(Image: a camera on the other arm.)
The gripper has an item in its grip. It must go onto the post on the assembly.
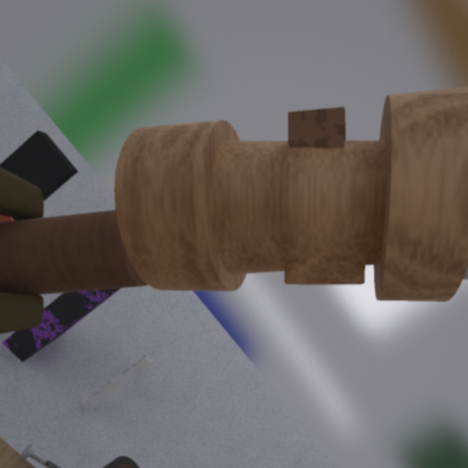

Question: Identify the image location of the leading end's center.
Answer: [160, 213]
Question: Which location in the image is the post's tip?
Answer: [139, 247]
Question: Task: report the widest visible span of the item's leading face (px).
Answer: 164 px
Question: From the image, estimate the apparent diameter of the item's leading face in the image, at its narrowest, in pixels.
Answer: 76 px
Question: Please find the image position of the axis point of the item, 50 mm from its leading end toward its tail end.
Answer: [442, 203]
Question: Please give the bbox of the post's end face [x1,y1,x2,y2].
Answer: [119, 208, 155, 286]
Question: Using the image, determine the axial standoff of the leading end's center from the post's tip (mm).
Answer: 11 mm
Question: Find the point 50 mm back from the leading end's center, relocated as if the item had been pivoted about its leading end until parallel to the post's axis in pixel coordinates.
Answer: [434, 184]
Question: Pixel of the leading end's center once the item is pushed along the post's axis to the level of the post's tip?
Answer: [108, 218]
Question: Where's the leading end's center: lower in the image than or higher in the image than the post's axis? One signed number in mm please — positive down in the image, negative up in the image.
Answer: -6
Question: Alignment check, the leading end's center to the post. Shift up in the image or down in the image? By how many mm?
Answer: down, 6 mm
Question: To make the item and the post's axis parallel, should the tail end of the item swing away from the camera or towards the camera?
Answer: away
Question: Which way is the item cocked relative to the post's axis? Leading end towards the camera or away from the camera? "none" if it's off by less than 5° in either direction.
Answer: away
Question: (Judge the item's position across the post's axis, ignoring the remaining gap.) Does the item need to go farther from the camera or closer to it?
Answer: Farther from the camera, by 11 mm.
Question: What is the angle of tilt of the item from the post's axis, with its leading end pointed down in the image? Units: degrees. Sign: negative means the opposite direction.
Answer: -4
